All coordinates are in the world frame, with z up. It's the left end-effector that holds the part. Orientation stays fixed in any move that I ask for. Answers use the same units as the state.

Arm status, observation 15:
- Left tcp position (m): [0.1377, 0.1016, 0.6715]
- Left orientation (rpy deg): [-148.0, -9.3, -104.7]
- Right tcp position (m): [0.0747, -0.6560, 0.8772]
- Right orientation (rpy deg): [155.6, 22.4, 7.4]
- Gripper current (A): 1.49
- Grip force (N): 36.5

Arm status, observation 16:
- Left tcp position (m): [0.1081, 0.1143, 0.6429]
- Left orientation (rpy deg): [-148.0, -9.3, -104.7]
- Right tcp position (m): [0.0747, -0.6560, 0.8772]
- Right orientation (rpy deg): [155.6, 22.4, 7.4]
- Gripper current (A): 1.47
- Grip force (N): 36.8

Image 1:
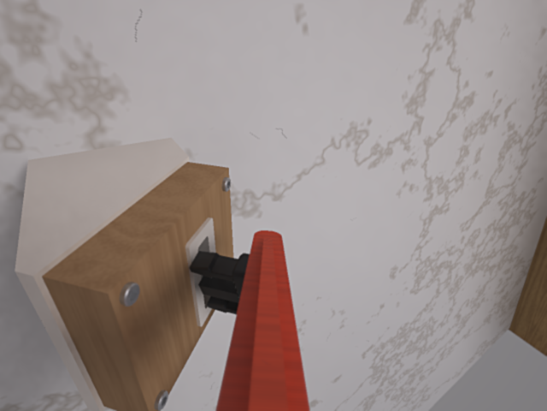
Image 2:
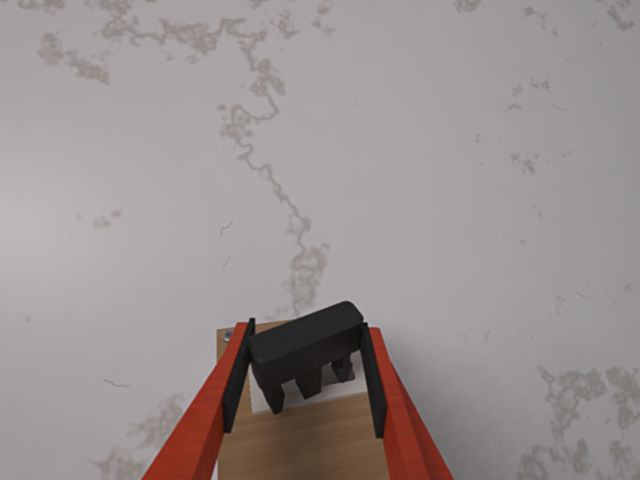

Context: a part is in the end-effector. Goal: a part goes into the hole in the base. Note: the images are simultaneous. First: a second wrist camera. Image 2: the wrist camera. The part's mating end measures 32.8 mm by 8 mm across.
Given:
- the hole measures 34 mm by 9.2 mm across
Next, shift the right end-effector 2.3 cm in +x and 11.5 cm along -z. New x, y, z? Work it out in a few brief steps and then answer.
Now at [0.0747, -0.6560, 0.8772]
Move by [0.0230, 0.0000, -0.1150]
x: 0.0747 + 0.0230 = 0.0977
y: -0.6560 + 0.0000 = -0.6560
z: 0.8772 - 0.1150 = 0.7622
Answer: [0.0977, -0.6560, 0.7622]
